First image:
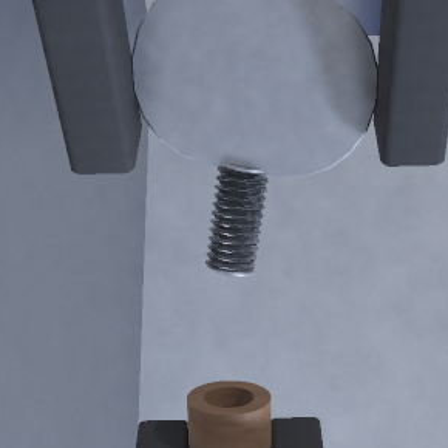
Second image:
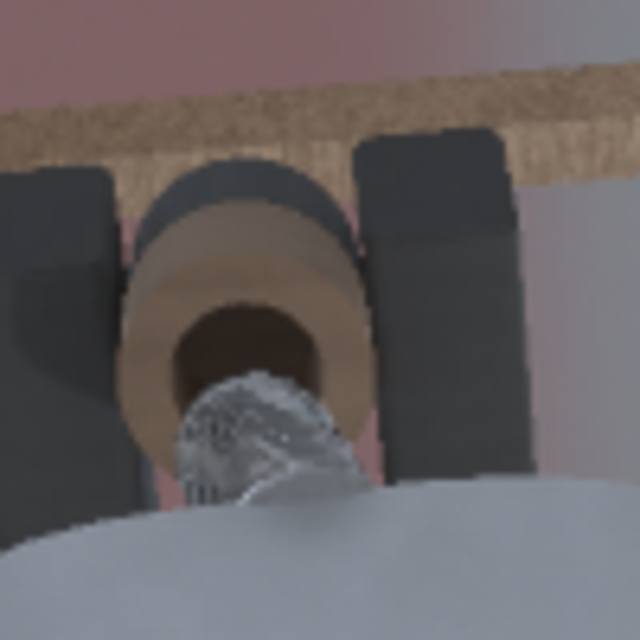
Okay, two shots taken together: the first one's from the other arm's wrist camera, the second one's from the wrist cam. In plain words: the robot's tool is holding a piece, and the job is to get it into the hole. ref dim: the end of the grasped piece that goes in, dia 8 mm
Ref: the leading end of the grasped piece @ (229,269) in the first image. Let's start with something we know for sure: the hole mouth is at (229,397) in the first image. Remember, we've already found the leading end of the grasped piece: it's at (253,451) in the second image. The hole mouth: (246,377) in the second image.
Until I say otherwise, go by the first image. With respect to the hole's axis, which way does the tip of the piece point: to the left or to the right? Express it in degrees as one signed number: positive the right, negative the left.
-9

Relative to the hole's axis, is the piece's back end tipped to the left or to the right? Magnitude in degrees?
right, 9 degrees

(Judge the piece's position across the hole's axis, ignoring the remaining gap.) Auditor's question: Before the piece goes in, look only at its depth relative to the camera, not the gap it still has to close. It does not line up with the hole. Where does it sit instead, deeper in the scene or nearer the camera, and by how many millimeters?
Deeper in the scene, 2.1 mm

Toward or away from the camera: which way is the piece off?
Away from the camera
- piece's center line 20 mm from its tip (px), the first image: (248,135)
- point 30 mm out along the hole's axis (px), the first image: (225,211)
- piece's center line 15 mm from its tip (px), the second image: (307,544)
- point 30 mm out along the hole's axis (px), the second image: (248,554)
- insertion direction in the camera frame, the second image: [-0.08, -0.33, 0.94]
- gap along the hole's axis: 20.7 mm
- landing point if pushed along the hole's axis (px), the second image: (252,339)
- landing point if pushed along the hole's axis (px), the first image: (232,391)
